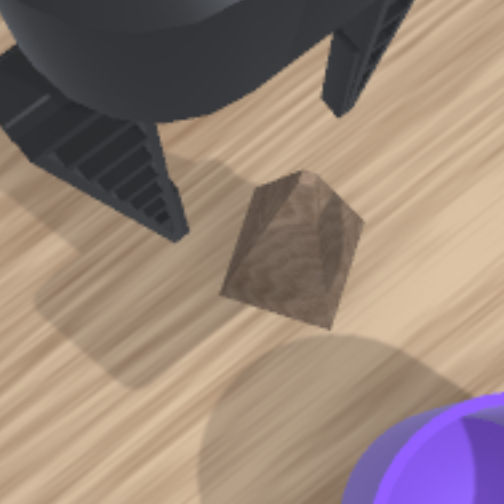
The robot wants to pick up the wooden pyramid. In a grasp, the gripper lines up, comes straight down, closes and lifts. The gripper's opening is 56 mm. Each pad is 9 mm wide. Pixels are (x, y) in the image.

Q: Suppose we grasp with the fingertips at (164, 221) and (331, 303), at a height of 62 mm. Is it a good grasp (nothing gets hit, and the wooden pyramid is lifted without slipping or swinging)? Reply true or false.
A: false
